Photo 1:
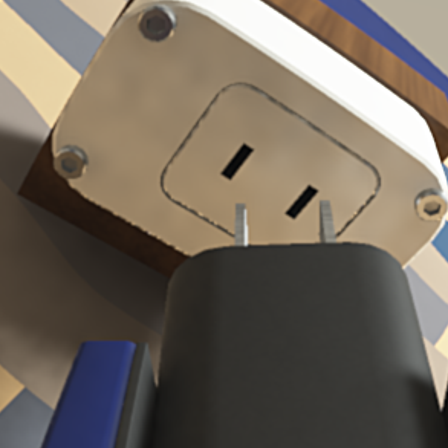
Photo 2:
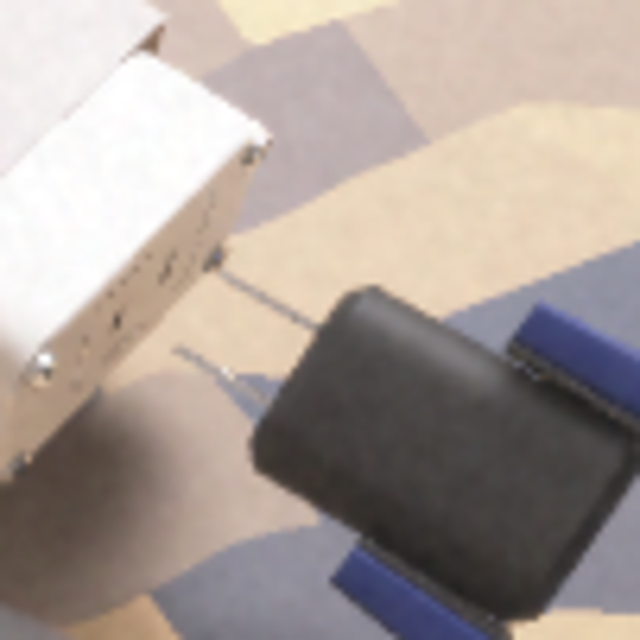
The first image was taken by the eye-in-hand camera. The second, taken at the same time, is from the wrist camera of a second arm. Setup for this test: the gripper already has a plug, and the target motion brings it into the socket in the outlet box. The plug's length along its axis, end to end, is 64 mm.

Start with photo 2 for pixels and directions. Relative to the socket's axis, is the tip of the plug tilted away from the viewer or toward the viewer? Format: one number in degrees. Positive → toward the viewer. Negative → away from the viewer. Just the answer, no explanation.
+2

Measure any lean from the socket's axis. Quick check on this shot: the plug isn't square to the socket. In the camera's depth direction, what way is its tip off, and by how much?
Toward the camera, 2°

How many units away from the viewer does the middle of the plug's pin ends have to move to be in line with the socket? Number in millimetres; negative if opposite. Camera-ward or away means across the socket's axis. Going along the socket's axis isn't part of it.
-1.8

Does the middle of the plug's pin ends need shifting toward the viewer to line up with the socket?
Yes

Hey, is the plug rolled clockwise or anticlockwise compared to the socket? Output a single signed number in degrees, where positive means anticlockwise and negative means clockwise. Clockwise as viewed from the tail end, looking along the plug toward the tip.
+36

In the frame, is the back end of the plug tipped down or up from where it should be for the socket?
up

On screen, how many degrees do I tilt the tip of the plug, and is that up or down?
4°, up
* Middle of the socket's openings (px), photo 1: (269, 182)
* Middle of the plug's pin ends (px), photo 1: (282, 217)
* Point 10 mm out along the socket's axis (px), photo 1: (266, 213)
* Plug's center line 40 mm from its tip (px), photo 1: (296, 414)
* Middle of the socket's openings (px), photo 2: (143, 292)
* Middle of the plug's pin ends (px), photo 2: (198, 310)
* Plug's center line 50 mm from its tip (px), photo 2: (501, 488)
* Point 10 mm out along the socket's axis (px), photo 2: (197, 330)
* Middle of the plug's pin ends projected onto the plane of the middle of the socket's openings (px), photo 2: (154, 281)
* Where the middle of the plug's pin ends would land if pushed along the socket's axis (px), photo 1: (284, 192)
